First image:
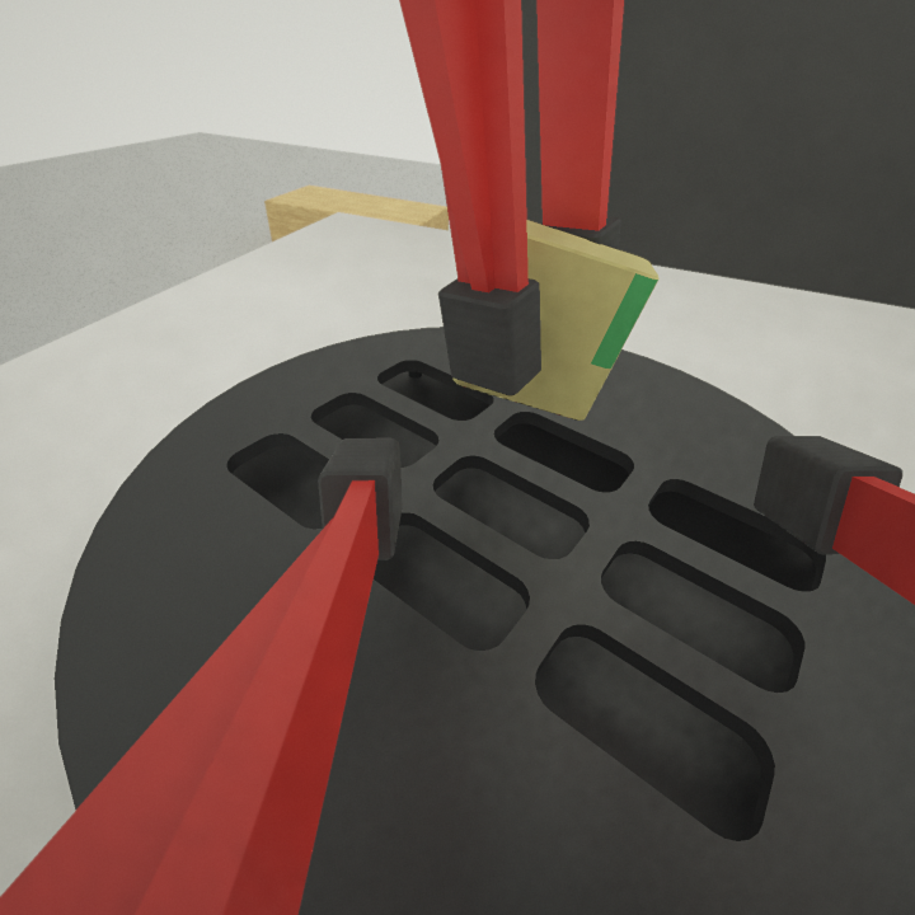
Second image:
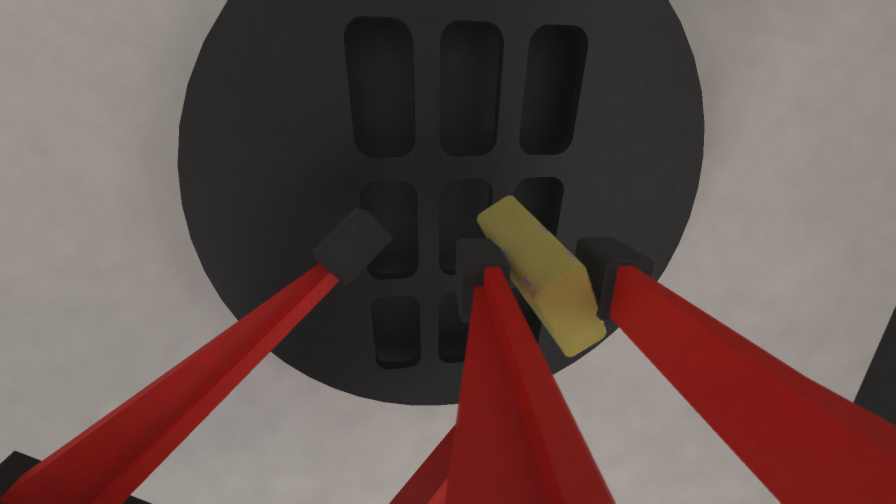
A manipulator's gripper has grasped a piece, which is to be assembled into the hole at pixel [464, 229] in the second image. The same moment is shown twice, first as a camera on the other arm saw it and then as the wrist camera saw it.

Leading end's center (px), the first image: (519, 390)
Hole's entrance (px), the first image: (508, 502)
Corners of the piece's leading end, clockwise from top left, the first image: (458, 360), (578, 396), (583, 422), (453, 383)
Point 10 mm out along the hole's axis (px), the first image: (513, 470)
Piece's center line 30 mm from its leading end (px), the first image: (575, 253)
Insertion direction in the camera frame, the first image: [-0.05, 0.76, 0.65]
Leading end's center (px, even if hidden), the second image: (511, 240)
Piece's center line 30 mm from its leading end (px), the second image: (570, 312)
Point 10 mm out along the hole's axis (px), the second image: (470, 241)
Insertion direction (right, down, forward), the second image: [-0.16, -0.44, 0.88]
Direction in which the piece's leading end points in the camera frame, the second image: [-0.30, -0.56, 0.77]
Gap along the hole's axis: 24 mm
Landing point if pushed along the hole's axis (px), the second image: (489, 212)
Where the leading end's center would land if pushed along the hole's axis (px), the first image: (507, 471)
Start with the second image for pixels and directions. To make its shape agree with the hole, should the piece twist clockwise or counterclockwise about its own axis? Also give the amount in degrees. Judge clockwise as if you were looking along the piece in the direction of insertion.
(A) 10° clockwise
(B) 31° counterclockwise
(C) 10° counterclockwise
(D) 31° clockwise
D
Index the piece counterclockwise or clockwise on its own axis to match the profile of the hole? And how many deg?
Clockwise, 31°
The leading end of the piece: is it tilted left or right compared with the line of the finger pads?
Left
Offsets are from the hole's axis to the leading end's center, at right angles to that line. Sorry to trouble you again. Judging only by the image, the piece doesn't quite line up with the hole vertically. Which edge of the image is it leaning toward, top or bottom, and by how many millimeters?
Top, 6 mm
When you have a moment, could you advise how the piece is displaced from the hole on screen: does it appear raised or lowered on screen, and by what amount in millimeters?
Raised, 6 mm
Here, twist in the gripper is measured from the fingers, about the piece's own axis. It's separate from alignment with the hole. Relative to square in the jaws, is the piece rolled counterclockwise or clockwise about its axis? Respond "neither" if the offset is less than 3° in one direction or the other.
Counterclockwise
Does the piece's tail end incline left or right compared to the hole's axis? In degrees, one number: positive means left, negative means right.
-9
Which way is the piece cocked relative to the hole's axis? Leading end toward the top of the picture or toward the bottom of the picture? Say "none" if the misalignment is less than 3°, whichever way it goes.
Up
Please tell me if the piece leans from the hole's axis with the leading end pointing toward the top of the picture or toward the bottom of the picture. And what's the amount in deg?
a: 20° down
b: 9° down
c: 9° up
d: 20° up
c
